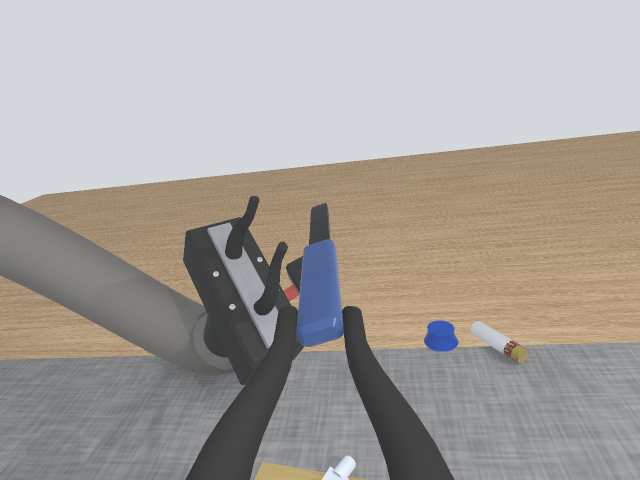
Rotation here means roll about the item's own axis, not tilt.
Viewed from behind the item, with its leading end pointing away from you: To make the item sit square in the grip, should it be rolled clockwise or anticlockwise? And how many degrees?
20 degrees clockwise

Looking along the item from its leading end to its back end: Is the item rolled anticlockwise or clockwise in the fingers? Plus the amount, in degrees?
20 degrees clockwise

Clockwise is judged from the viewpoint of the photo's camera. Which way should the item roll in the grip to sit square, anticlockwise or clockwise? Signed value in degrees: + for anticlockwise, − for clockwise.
-20

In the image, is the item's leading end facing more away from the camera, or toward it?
away
